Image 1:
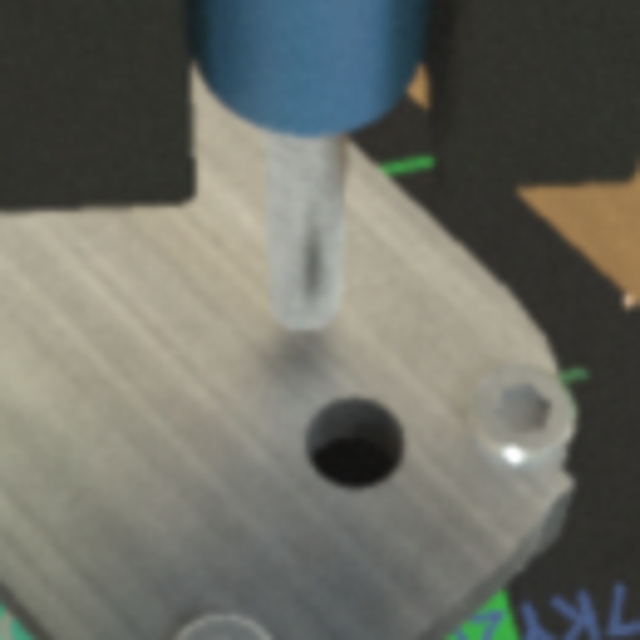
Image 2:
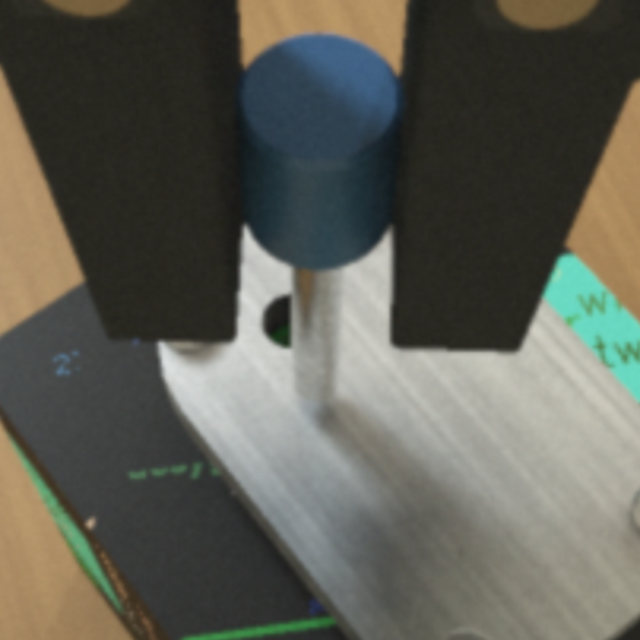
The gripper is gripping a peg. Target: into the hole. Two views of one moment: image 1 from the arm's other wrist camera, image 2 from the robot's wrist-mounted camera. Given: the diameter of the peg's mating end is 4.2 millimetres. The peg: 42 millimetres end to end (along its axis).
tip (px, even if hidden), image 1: [304, 300]
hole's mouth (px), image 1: [355, 442]
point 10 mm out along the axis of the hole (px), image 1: [362, 366]
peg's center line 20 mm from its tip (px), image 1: [306, 129]
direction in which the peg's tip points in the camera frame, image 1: [0.00, 0.41, 0.91]
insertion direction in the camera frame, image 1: [-0.02, 0.45, 0.90]
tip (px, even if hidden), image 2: [315, 382]
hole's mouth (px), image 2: [291, 321]
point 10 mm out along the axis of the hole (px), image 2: [288, 270]
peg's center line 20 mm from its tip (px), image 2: [317, 269]
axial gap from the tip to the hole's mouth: 3.1 mm
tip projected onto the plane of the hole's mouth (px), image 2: [316, 396]
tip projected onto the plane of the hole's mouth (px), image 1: [303, 325]
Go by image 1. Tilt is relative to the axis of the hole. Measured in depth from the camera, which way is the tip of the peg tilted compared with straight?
Away from the camera
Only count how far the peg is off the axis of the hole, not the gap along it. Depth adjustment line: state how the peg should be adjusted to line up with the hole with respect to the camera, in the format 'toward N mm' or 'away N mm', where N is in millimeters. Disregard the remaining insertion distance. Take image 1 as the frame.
toward 7.3 mm
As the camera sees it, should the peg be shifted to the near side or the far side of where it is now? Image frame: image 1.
the near side
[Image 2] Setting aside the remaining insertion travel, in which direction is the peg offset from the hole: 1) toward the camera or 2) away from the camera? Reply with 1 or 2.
1
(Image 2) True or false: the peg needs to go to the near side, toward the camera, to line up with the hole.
False
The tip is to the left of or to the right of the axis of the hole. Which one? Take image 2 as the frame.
right
